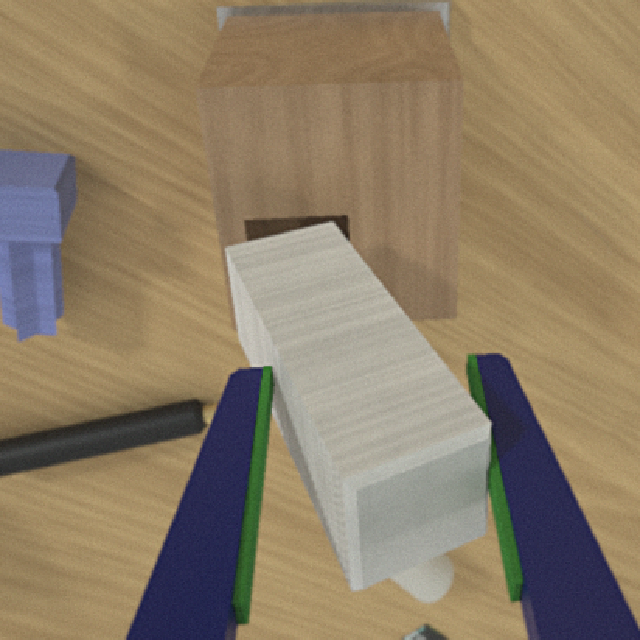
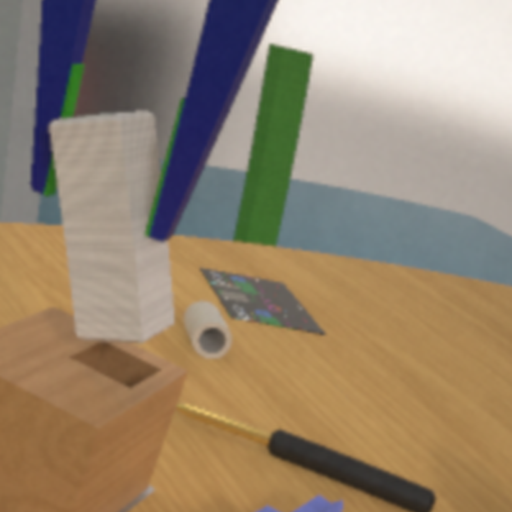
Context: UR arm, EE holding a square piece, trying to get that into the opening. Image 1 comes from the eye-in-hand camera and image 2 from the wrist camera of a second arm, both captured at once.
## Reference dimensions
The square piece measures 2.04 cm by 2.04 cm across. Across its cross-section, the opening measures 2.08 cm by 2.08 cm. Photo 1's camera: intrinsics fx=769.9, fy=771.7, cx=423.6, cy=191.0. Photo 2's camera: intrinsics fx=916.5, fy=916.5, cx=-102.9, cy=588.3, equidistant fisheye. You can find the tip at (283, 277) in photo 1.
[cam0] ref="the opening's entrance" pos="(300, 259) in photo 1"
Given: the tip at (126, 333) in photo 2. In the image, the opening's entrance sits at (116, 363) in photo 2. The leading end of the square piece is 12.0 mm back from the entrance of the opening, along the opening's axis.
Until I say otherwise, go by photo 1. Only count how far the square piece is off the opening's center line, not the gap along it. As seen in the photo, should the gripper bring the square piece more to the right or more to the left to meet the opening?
It should bring it more to the right.
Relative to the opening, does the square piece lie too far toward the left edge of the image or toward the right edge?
It lies too far toward the left edge.
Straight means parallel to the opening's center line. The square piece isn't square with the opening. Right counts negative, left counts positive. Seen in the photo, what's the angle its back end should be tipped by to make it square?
21°
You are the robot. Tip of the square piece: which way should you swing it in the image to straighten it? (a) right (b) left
a
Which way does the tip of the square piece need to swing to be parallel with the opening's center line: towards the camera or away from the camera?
Towards
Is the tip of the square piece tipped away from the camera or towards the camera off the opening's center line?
Away
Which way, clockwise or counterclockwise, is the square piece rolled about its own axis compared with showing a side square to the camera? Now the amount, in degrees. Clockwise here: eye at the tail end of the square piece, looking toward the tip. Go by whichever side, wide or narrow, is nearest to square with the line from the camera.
20° clockwise
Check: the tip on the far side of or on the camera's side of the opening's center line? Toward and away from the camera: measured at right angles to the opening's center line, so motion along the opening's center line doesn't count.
Camera's side
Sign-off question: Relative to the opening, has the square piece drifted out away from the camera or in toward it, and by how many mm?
In toward the camera, 4 mm
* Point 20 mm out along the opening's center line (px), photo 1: (294, 321)
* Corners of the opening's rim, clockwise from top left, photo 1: (243, 219), (348, 215), (352, 297), (255, 302)
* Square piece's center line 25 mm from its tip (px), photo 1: (328, 353)
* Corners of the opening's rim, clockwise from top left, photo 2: (68, 357), (103, 340), (162, 369), (130, 388)
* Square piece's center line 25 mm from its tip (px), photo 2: (117, 245)
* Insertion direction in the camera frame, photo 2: [-0.14, 0.74, 0.66]
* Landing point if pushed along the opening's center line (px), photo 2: (115, 370)
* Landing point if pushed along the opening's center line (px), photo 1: (287, 242)
